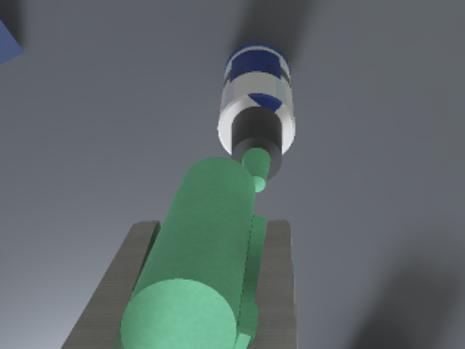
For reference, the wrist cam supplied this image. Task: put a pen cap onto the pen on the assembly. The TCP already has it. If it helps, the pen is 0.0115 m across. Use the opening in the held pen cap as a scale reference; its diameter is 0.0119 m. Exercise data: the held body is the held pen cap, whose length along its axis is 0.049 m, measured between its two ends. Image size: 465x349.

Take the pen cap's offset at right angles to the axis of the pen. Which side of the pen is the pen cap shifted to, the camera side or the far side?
The far side, 1.3 mm.

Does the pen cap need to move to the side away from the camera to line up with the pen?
No

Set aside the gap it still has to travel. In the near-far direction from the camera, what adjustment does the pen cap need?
Move it nearer the camera.

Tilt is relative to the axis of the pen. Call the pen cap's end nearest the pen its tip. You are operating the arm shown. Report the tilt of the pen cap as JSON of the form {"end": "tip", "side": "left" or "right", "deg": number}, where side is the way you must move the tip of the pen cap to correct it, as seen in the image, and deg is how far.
{"end": "tip", "side": "left", "deg": 3}

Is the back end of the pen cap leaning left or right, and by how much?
Left, 3°

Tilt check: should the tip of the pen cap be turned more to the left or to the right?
left

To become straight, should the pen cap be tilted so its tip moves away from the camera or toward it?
It should be tilted so its tip moves toward the camera.

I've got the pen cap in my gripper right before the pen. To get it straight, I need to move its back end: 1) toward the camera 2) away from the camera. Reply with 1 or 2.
2

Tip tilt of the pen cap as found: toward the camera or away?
As found, the tip is tilted 7° away from the camera.

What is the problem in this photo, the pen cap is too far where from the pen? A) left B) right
A

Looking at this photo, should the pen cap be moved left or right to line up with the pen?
It should be moved right.
